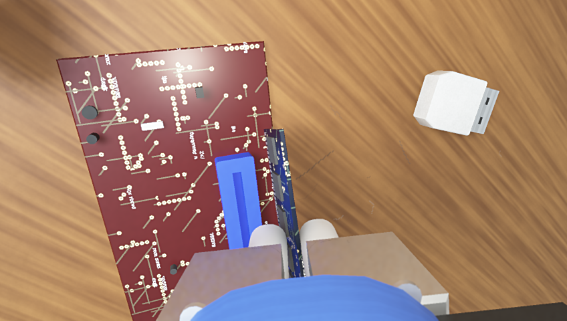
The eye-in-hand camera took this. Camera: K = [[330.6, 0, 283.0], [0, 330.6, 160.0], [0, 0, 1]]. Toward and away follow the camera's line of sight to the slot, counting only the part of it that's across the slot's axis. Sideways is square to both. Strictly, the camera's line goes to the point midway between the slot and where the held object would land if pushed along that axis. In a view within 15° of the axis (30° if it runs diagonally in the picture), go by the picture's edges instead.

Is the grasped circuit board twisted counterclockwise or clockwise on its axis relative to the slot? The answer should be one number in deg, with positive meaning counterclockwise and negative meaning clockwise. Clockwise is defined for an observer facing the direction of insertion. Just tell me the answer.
1
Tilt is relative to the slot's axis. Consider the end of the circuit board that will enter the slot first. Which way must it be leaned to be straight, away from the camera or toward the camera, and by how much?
Toward the camera, 12°
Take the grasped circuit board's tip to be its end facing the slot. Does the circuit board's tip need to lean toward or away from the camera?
It needs to lean toward the camera.
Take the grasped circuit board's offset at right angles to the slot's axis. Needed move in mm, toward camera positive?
-14.6 mm
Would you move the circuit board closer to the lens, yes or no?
No
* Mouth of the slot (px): [248, 256]
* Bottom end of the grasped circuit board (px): [279, 221]
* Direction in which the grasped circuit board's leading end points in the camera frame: [-0.21, -0.09, 0.97]
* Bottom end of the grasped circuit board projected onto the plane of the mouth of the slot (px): [275, 213]
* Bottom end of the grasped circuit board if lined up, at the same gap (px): [252, 266]
